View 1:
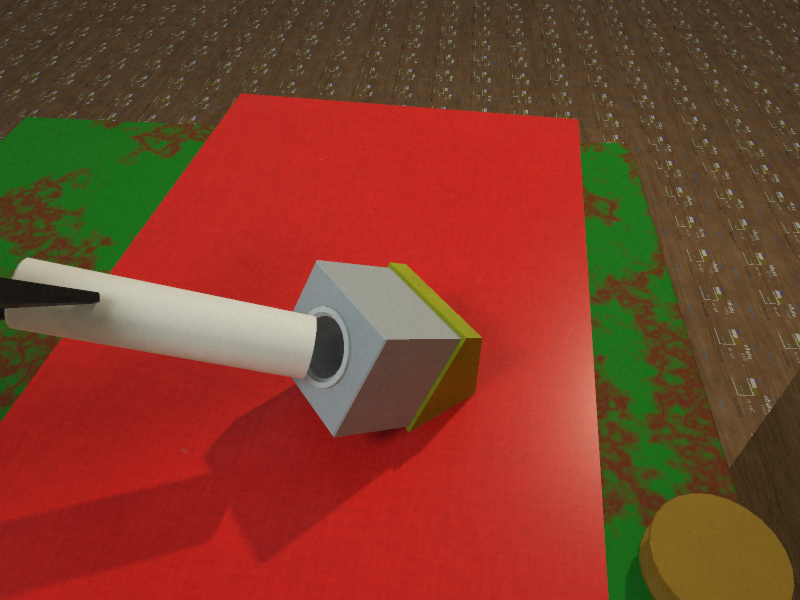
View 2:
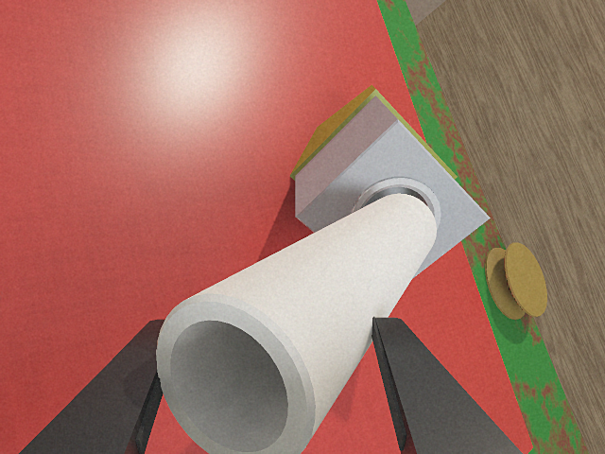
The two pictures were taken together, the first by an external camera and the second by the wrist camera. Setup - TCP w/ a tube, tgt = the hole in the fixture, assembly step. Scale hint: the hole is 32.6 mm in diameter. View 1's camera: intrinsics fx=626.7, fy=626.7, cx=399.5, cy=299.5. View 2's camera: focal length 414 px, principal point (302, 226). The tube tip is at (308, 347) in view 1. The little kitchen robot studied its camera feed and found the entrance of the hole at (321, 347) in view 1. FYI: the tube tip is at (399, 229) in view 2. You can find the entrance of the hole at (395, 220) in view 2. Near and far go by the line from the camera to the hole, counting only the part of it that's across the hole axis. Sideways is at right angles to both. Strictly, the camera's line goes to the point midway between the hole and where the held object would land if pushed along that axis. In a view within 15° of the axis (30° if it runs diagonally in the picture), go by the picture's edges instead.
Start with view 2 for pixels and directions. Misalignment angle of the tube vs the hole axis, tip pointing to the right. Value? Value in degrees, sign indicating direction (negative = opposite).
16
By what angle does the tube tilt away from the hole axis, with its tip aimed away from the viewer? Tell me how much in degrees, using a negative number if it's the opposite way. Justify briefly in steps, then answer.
Tip at (399, 229)
50 mm back along its center line: (367, 258)
If it were straight, that would be at (431, 297)
The difference has a component of 49.1 px toward the viewer
At about 2.37 px/mm, that's 49.1 / 2.37 = 20.7 mm
Its tail end leans asin(20.7 / 50) = 24° that way, so its tip points away from the viewer
=> 24
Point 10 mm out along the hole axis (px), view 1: (305, 347)
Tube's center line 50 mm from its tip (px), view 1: (207, 328)
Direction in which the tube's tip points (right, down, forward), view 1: [0.94, 0.21, 0.28]
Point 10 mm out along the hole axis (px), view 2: (400, 230)
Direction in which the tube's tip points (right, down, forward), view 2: [0.43, -0.20, 0.88]
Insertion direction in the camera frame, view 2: [-0.01, -0.46, 0.89]
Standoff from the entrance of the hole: 8.2 mm
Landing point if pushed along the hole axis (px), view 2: (395, 220)
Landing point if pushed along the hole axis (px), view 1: (321, 347)
